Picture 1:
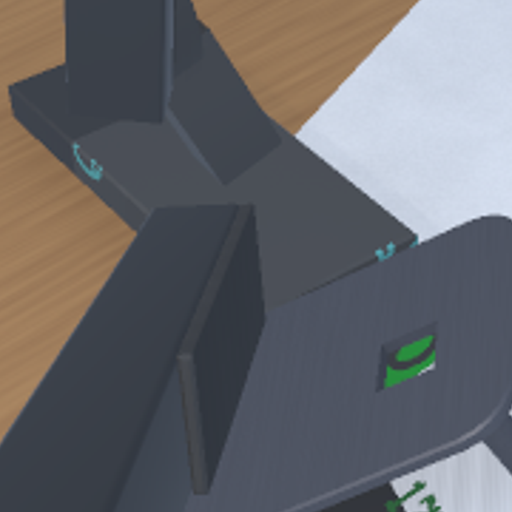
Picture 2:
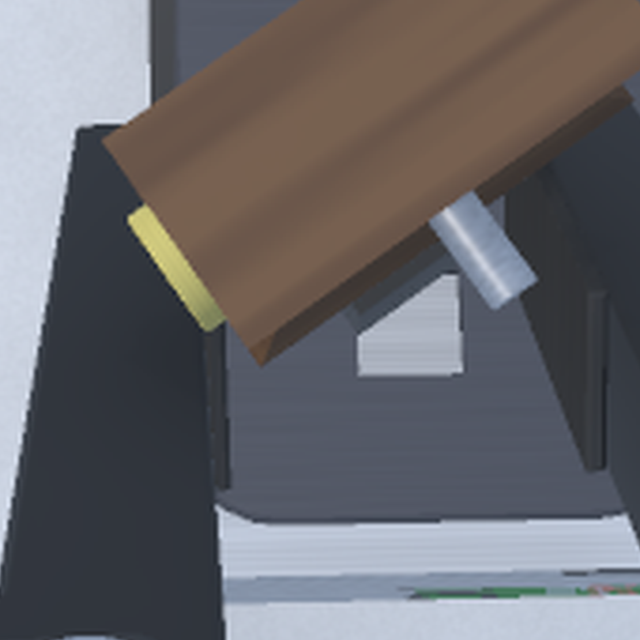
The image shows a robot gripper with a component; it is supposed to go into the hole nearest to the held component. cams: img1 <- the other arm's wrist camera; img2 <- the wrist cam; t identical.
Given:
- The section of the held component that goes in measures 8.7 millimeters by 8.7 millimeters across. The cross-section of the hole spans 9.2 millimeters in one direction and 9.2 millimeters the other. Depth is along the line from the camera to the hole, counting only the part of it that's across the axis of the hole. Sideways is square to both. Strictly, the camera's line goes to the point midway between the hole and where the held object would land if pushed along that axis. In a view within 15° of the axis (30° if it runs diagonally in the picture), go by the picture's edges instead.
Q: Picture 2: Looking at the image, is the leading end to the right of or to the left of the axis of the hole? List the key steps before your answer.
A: Leading end at (372, 248), hole at (409, 322)
Gap along the axis ≈ 43.3 mm
Pushed straight in, it lands at (338, 376)
Its miss has a component of 71.8 px to the left
Scale that way ≈ 11.47 px/mm
Offset = 71.8 / 11.47 = 6.3 mm
Answer: Left
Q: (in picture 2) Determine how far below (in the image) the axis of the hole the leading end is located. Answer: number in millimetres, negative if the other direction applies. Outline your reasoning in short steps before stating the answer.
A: Leading end at (372, 248), hole at (409, 322)
Gap along the axis ≈ 43.3 mm
Pushed straight in, it lands at (338, 376)
Its miss has a component of 54.5 px toward the bottom of the picture
Scale that way ≈ 11.32 px/mm
Offset = 54.5 / 11.32 = 4.8 mm
Answer: 4.8
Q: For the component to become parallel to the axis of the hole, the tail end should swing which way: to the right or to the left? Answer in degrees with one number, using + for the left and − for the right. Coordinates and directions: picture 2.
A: -3
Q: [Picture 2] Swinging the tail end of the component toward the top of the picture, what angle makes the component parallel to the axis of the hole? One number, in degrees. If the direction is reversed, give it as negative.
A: 9
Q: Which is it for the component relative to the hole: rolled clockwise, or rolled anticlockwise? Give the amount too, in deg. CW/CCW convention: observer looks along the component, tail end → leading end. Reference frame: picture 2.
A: Anticlockwise, 34 deg
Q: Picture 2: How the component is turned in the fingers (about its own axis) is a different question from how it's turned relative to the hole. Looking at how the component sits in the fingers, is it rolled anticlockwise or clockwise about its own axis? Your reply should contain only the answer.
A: Anticlockwise
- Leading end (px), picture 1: (239, 151)
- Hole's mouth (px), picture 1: (406, 356)
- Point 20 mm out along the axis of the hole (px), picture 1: (323, 259)
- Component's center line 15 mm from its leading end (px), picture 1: (177, 59)
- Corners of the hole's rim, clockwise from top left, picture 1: (381, 344), (437, 320), (433, 367), (375, 392)
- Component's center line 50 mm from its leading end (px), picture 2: (382, 135)
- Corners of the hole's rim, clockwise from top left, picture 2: (354, 271), (459, 269), (465, 373), (359, 375)
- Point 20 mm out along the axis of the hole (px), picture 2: (430, 265)
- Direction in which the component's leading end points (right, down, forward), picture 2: [0.05, 0.20, 0.98]
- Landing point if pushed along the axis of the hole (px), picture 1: (433, 376)
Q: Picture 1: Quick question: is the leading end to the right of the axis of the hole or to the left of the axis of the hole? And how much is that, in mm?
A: Right, 0.9 mm
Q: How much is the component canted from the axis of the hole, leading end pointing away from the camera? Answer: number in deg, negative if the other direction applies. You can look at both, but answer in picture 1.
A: 8
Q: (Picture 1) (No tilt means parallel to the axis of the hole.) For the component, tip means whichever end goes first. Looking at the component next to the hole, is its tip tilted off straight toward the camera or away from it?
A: Its tip is tilted off away from the camera.
